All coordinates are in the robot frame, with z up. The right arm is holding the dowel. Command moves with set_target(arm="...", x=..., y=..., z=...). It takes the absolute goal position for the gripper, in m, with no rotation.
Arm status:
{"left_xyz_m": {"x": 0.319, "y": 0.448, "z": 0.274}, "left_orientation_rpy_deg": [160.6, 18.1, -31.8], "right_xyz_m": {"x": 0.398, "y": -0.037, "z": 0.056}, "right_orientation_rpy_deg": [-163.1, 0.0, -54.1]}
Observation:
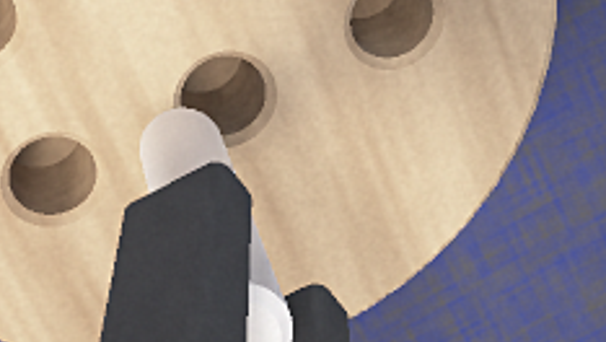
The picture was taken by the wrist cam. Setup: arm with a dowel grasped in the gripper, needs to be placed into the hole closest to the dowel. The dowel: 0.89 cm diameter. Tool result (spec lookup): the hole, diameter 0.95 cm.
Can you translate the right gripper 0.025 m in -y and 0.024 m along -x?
set_target(arm="right", x=0.374, y=-0.062, z=0.056)
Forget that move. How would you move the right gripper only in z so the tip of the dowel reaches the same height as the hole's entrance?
set_target(arm="right", x=0.398, y=-0.037, z=0.054)
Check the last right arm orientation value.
[-163.1, 0.0, -54.1]
